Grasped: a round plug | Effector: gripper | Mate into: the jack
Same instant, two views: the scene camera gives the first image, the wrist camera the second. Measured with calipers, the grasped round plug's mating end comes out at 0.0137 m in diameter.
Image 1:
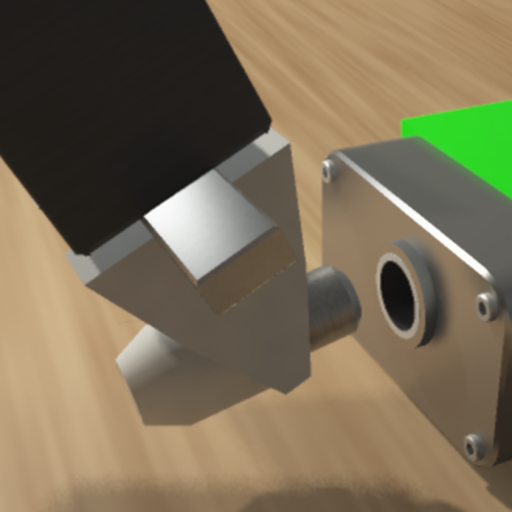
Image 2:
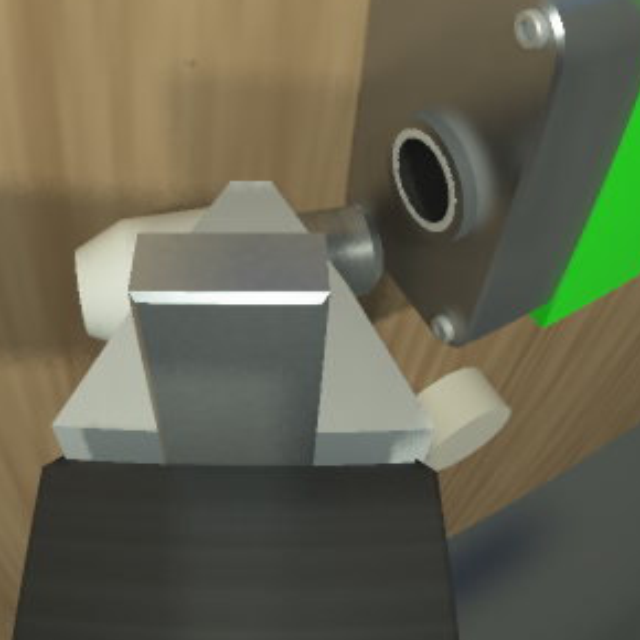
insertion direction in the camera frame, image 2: [0.90, -0.27, 0.34]
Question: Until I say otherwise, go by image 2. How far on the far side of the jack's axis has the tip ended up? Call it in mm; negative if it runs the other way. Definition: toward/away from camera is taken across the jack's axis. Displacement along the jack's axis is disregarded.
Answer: 0
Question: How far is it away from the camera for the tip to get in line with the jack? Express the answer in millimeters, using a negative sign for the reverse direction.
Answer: 0
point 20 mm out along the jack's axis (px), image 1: (303, 319)
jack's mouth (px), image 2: (422, 180)
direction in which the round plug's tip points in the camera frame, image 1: [0.88, -0.39, 0.28]
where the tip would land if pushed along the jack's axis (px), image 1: (408, 279)
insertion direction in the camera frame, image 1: [0.89, -0.21, 0.40]
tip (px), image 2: (371, 247)
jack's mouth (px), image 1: (397, 296)
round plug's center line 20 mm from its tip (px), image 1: (251, 338)
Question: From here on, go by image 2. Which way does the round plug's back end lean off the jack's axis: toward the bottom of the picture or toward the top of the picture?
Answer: up
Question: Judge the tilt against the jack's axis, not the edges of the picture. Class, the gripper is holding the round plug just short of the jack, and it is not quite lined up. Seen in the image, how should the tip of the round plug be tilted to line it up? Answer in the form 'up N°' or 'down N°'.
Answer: up 10°
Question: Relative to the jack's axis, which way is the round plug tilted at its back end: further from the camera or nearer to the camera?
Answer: further
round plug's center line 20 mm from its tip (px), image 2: (241, 269)
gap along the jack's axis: 13 mm
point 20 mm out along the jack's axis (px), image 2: (311, 219)
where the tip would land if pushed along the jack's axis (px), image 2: (438, 221)
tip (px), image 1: (349, 294)
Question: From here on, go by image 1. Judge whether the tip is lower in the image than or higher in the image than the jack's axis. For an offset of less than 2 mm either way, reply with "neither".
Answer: higher
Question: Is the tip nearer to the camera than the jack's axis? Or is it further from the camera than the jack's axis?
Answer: nearer
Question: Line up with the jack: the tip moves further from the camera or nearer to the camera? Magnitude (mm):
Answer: further, 6 mm
